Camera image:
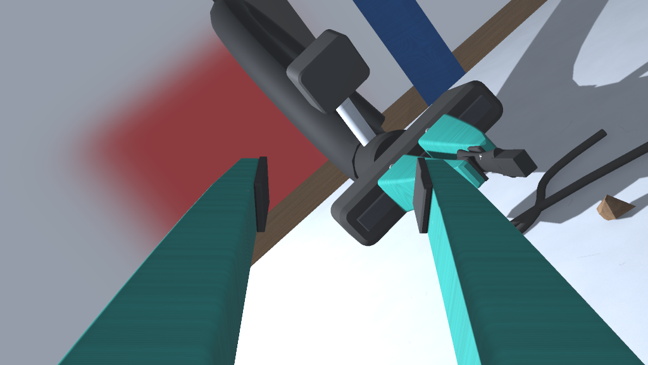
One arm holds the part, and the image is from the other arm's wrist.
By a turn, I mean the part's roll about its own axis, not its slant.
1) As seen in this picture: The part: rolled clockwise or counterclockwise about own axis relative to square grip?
Clockwise
